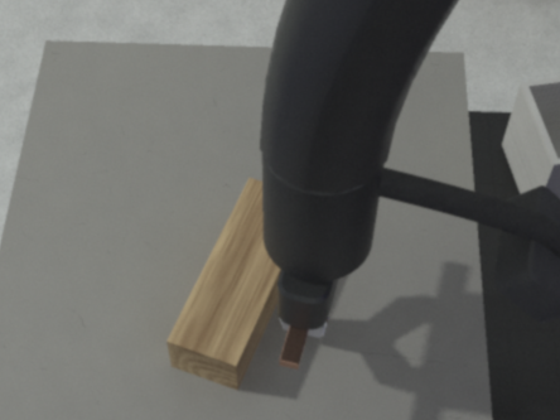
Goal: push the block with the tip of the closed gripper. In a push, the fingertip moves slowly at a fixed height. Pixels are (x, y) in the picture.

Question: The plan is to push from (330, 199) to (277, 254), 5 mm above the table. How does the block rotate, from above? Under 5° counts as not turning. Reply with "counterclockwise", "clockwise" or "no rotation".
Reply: no rotation
